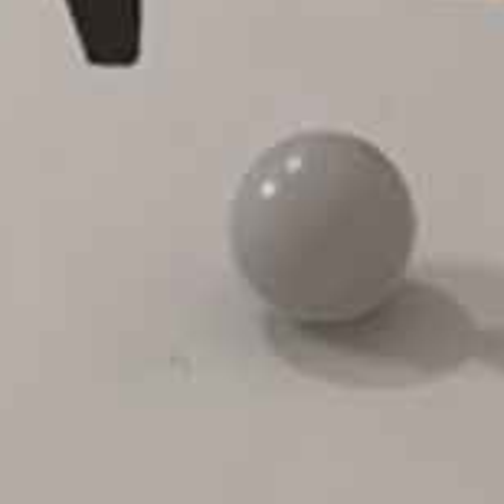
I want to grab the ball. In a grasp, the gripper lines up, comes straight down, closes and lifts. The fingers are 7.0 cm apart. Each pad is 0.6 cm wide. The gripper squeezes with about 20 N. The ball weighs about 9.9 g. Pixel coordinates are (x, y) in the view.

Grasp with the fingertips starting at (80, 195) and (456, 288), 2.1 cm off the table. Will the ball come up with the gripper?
No.
